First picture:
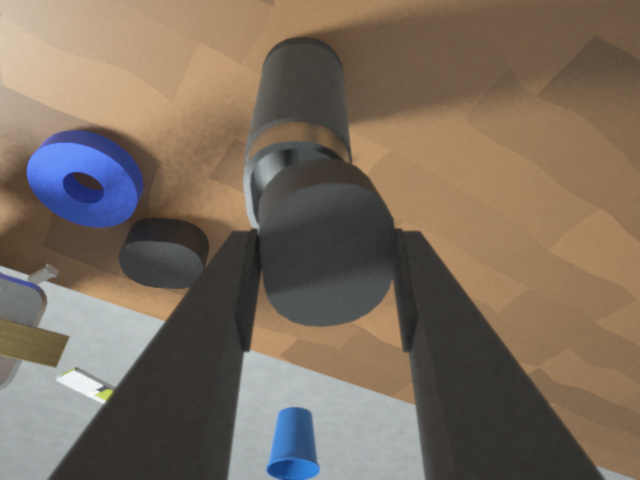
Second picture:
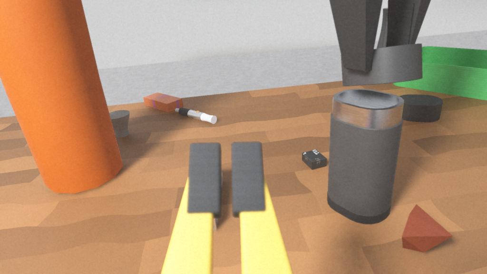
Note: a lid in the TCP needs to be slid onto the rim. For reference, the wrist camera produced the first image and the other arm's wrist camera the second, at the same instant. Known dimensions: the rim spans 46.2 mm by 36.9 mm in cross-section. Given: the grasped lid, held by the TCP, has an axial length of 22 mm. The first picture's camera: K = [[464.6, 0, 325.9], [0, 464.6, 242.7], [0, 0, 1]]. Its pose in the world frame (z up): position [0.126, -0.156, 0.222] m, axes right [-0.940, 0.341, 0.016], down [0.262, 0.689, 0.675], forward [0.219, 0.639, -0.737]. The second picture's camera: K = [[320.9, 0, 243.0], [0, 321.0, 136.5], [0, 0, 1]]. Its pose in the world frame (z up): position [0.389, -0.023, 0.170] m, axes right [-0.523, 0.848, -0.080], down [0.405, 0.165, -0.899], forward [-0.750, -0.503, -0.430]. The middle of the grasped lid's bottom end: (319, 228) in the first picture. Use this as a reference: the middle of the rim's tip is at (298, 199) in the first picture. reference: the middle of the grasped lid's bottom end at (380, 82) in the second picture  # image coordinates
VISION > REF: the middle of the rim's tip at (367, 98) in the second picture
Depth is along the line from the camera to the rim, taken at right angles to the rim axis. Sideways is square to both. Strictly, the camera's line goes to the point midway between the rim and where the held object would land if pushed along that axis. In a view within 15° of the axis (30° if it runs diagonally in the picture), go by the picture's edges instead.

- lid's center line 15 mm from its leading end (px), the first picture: (326, 250)
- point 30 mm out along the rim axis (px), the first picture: (295, 259)
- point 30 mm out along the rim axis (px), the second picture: (371, 54)
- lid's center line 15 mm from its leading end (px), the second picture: (379, 59)
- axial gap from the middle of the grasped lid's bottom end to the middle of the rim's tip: 10.6 mm
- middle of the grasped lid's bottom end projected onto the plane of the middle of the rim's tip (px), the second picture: (379, 96)
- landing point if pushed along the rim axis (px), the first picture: (319, 209)
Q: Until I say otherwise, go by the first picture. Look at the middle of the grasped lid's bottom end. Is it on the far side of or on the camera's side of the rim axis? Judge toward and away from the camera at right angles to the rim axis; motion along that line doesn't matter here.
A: far side
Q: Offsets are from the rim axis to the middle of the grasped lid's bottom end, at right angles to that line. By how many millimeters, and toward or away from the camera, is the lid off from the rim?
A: 4.1 mm away from the camera.
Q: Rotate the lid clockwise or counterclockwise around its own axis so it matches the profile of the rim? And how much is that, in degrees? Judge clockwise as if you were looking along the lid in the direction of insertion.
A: 1 degree clockwise
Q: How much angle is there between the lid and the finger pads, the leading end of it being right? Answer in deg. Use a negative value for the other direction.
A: -8
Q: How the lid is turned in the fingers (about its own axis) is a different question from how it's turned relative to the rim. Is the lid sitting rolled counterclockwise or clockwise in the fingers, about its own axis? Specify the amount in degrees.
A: 1 degree counterclockwise
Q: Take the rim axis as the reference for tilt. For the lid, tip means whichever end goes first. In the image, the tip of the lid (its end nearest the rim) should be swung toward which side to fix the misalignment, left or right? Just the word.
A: right
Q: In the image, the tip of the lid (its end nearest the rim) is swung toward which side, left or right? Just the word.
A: left
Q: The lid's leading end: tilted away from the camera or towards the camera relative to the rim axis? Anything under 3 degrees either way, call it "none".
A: away
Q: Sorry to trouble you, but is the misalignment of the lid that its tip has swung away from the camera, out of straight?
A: Yes
